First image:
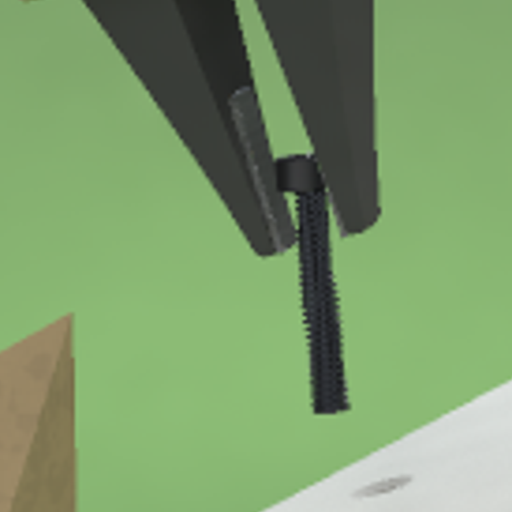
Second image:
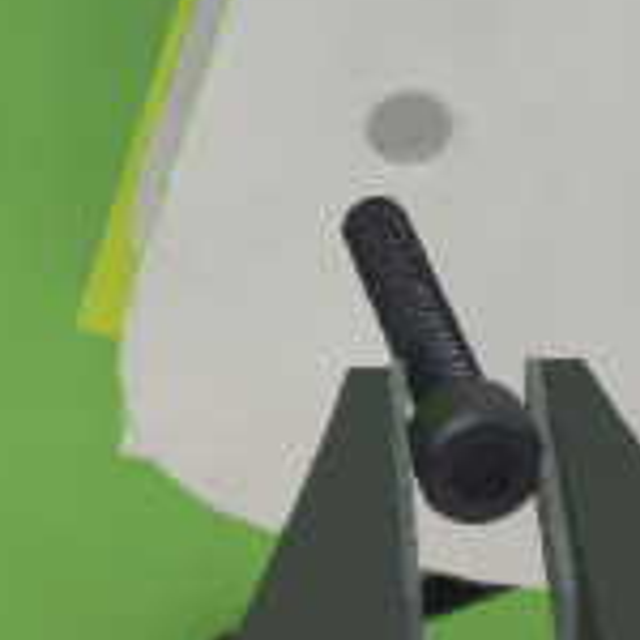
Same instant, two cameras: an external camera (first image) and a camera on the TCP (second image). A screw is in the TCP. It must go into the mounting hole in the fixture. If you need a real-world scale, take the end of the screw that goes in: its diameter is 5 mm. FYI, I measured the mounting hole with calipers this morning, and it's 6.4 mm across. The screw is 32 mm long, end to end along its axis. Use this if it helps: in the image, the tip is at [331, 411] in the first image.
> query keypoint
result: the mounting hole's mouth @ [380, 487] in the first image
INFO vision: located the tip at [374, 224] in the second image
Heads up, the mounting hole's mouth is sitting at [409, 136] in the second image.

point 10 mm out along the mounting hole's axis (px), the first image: [358, 411]
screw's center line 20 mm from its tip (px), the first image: [315, 251]
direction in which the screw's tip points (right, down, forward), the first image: [0.08, 0.99, 0.13]
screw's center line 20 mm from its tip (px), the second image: [437, 367]
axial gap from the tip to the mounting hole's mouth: 11 mm
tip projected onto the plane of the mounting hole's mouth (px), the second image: [368, 145]
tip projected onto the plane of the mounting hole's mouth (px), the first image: [355, 493]
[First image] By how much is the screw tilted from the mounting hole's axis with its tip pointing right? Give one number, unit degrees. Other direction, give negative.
-11
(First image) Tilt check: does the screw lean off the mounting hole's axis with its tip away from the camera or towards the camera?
towards
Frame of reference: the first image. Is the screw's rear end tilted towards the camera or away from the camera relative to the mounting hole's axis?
away
